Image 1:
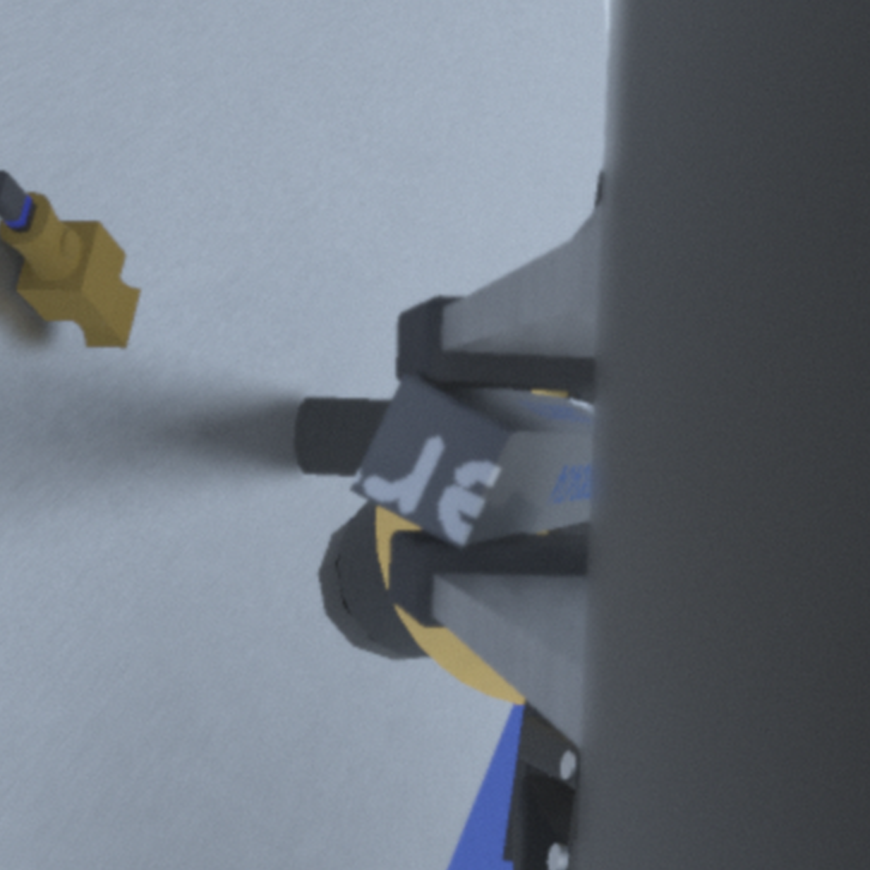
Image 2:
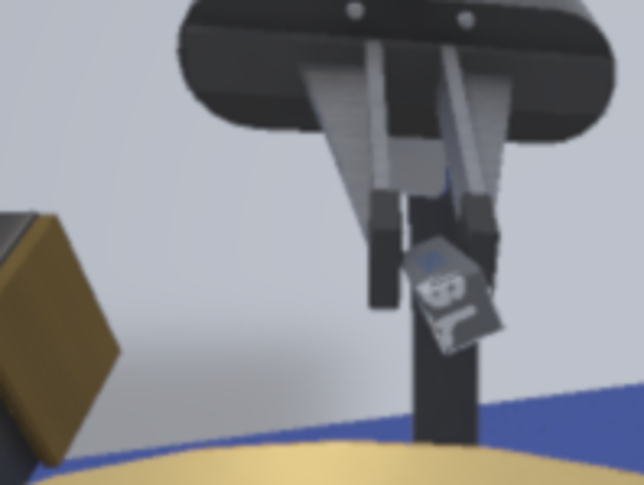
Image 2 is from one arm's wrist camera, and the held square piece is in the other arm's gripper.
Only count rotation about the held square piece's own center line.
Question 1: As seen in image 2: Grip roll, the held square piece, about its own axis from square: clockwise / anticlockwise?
Anticlockwise
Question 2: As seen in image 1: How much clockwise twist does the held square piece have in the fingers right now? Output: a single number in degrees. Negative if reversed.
24
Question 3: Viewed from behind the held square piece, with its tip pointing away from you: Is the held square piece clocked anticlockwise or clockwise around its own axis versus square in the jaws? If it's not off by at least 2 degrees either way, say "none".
Clockwise
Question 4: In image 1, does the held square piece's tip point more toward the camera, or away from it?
Away
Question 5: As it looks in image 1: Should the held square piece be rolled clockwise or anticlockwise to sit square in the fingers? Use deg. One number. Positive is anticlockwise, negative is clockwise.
24
